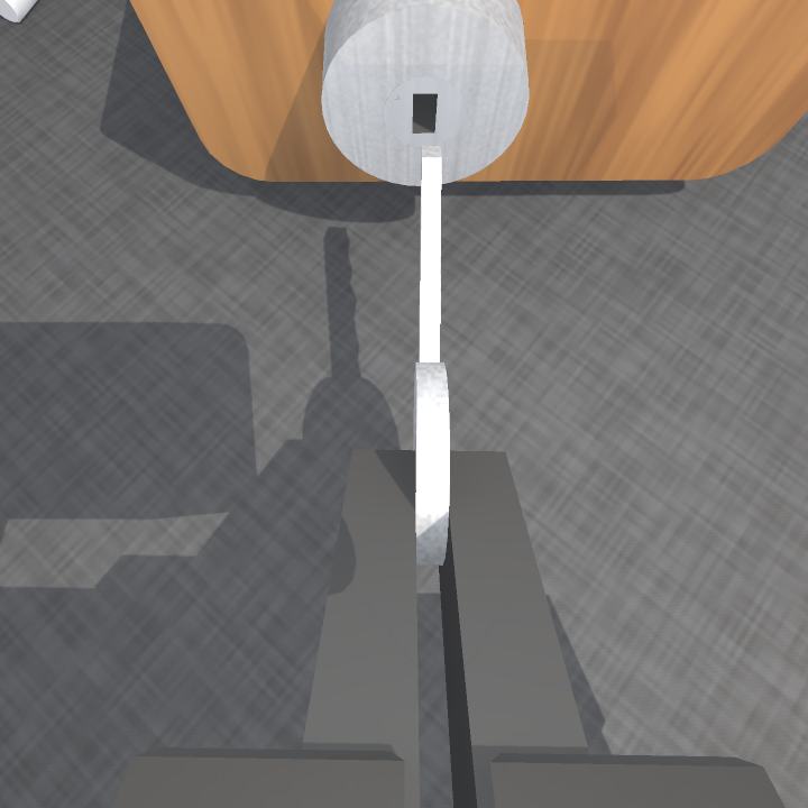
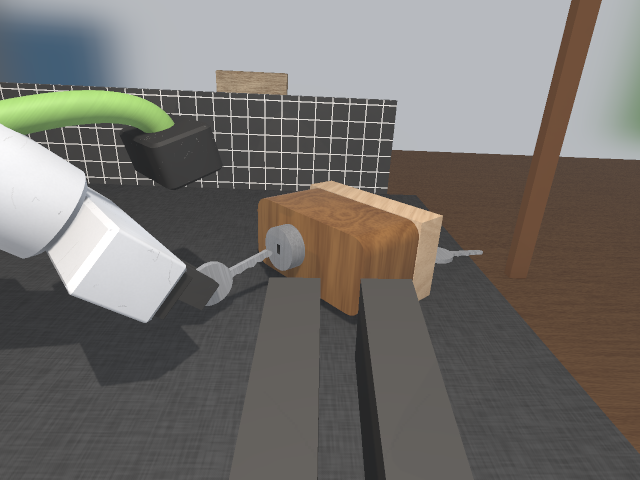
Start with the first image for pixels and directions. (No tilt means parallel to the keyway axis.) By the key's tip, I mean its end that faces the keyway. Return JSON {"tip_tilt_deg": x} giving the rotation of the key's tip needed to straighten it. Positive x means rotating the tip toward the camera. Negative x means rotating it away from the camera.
{"tip_tilt_deg": -12}

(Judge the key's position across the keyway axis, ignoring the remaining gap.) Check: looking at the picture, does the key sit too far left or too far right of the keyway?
Too far right

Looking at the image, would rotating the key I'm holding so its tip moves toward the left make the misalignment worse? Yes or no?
No
